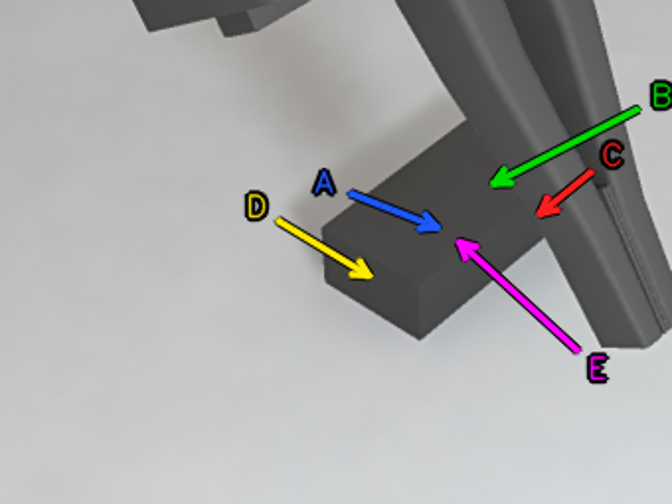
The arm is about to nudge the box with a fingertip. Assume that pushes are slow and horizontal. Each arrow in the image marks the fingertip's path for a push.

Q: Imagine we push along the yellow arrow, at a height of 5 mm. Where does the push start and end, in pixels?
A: From (278, 221) to (369, 275)

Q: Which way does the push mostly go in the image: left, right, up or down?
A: right

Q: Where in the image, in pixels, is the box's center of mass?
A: (448, 222)

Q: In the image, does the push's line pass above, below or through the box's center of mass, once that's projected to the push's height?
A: Below it

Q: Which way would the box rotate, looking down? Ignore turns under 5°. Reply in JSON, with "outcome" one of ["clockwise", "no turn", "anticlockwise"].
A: {"outcome": "anticlockwise"}
